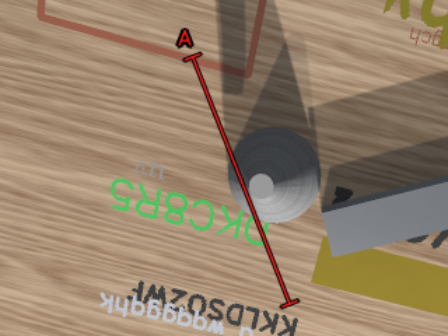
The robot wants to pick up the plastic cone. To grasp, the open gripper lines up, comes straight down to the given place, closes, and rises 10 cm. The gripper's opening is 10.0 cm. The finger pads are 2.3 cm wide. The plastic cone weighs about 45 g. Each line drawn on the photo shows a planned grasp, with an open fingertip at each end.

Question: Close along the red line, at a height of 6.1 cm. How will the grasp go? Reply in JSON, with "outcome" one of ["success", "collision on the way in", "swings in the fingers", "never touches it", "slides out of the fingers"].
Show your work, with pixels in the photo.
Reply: Open fingertips: (192, 57) and (289, 303)
Way in: clear.
The fingers overlap it by 0.8 cm from their tips.
Width at the pads: 1.2 cm
Once gripped, the pads press on it about 15° from head-on.
Weight: about 45 g
Center of mass: (271, 178), 0.1 cm horizontally from the middle of where it's gripped
The pads can hold that.
Answer: {"outcome": "success"}
